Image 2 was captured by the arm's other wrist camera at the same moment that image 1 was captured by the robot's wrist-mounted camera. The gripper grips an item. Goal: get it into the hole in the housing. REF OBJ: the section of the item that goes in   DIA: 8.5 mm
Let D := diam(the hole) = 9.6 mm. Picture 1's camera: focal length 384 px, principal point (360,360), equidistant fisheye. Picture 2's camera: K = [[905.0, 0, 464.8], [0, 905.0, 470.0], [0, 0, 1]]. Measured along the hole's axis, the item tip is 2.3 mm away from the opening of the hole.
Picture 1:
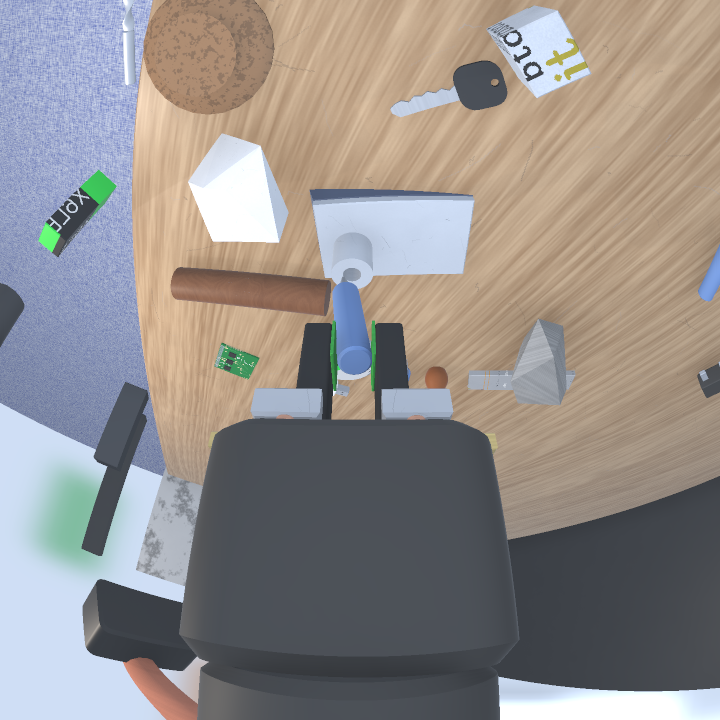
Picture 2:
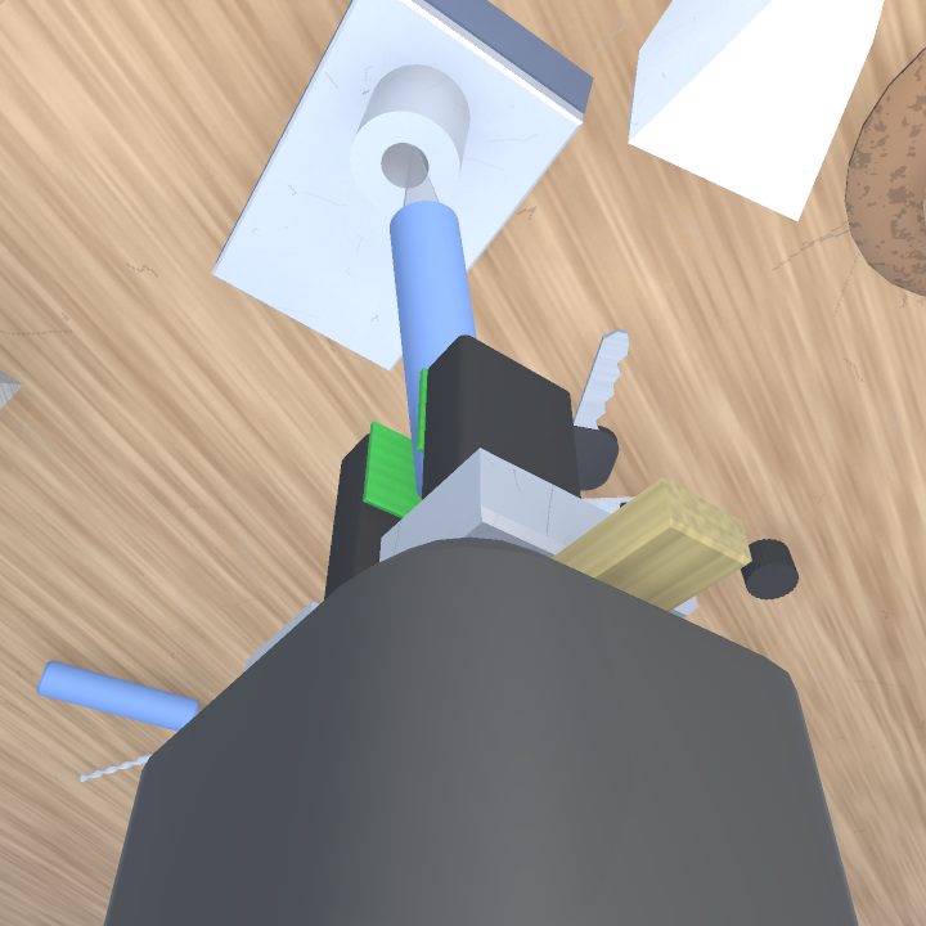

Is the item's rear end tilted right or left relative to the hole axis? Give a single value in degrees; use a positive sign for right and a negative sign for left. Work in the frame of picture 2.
15.9
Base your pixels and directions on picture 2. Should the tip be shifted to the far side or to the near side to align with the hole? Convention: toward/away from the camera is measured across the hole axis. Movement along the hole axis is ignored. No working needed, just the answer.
far side
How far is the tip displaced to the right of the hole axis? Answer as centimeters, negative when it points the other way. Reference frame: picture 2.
0.12
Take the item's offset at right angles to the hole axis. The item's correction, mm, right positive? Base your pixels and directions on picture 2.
-1.2 mm
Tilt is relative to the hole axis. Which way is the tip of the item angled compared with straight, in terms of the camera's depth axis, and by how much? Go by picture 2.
Toward the camera, 11.8°
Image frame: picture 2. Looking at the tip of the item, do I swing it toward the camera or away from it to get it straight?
Away
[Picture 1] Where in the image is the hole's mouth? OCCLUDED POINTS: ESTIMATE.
(352,274)
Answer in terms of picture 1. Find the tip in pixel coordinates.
(343,277)
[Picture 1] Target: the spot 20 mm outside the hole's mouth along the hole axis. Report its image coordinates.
(351,301)
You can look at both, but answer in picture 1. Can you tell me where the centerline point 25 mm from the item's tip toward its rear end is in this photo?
(346,299)
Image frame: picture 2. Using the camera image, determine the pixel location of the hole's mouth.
(404,165)
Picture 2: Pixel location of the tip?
(414,153)
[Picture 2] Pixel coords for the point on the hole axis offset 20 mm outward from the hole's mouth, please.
(390,216)
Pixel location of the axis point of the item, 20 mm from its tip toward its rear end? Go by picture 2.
(424,229)
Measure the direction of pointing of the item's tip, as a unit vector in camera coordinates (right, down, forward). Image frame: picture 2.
[-0.12, -0.87, 0.49]
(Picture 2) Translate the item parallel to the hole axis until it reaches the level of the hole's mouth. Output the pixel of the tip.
(416,148)
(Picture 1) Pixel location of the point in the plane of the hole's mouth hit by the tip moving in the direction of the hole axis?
(343,275)
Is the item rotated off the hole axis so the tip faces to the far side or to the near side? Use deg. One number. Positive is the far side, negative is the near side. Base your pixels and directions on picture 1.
19.2
